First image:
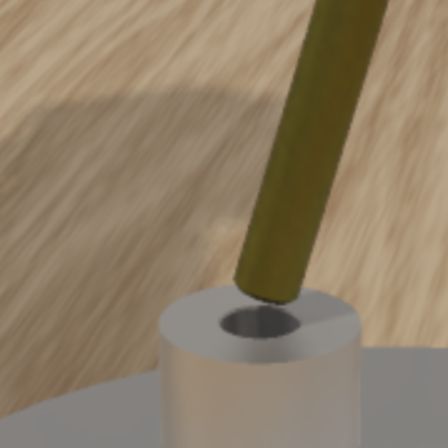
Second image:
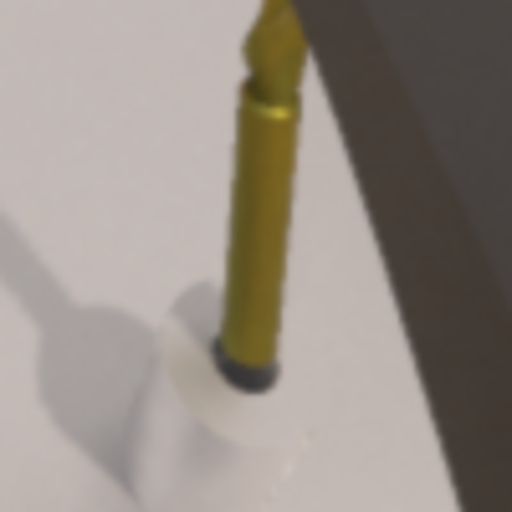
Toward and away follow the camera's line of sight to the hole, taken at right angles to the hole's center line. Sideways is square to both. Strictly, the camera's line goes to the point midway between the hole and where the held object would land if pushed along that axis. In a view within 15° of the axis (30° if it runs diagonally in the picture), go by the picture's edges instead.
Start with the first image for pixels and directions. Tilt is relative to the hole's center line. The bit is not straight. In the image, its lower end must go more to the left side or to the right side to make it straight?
right

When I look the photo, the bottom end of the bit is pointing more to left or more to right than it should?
left

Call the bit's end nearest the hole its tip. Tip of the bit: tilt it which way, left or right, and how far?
16° to the right

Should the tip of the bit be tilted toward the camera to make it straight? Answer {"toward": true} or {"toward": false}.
{"toward": false}

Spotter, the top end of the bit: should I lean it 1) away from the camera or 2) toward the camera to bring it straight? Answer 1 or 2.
2

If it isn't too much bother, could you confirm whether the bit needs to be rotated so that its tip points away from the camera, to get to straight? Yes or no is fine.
Yes
